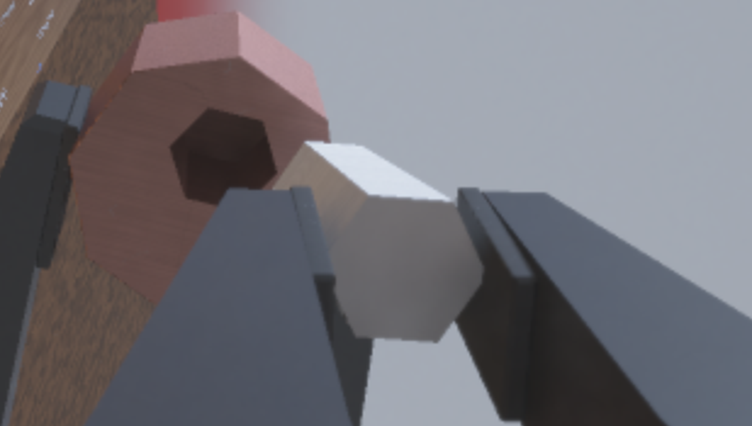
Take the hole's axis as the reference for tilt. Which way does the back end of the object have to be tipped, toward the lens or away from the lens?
Away from the lens

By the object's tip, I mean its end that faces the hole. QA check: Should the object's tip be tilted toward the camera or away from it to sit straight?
The tip should be tilted 10° toward the camera.

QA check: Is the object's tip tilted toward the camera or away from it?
The tip is tilted 10° away from the camera.

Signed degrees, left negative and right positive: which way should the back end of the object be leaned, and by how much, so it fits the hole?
-3°

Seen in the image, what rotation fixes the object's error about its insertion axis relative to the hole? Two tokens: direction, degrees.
clockwise 9

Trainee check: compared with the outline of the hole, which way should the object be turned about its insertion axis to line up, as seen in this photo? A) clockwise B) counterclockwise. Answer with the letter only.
A

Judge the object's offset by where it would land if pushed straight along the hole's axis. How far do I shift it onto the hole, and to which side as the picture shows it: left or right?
14.9 mm to the left

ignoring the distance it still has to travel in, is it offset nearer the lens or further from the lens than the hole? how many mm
further from the lens, 4.8 mm

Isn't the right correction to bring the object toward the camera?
Yes
